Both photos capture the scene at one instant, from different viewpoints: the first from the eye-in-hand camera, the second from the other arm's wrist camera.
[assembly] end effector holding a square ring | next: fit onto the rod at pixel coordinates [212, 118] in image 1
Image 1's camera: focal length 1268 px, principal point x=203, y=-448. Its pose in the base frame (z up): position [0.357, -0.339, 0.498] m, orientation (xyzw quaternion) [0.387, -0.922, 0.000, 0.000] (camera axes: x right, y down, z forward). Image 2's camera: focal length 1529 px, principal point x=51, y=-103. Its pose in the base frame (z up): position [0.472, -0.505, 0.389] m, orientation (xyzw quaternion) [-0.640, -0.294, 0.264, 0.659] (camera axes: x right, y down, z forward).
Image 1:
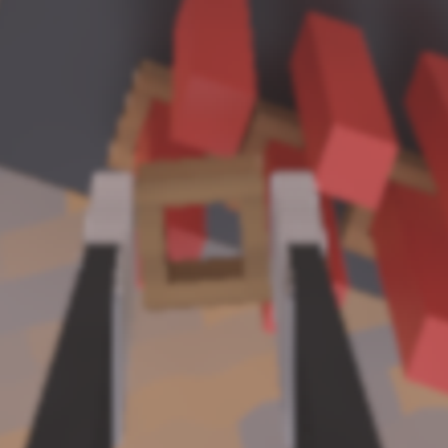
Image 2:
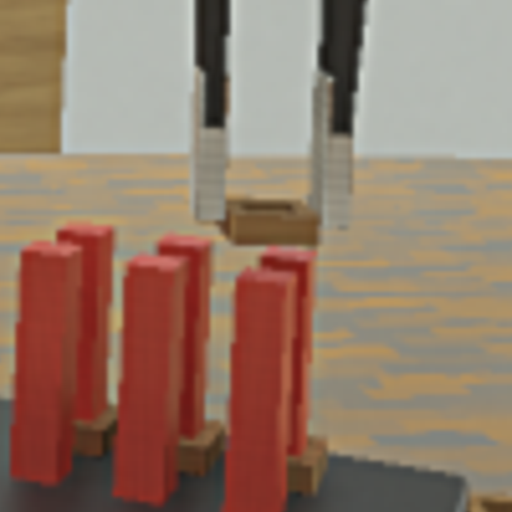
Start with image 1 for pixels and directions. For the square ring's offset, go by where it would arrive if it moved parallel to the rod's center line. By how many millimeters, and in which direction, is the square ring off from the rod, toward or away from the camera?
11 mm away from the camera
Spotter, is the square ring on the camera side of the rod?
No
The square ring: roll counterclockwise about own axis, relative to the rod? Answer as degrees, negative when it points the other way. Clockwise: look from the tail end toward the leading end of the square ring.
24
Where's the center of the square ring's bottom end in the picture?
x=203, y=219
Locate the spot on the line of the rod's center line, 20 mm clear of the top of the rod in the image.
x=214, y=192
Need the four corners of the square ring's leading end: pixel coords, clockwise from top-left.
x=136, y=162, x=261, y=152, x=270, y=277, x=145, y=287
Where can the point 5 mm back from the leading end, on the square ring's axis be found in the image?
x=203, y=240
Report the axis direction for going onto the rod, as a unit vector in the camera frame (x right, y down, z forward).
[0.00, 0.00, 1.00]
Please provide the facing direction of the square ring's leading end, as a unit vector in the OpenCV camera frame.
[0.00, 0.00, 1.00]
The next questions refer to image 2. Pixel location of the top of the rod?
x=265, y=275
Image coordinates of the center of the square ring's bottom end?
x=266, y=236
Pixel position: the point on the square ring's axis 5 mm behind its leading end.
x=267, y=209
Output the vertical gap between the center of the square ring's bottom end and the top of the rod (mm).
5 mm
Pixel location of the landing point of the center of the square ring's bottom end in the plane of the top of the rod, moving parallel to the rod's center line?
x=265, y=261
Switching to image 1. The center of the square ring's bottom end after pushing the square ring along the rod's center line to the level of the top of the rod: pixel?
x=203, y=202
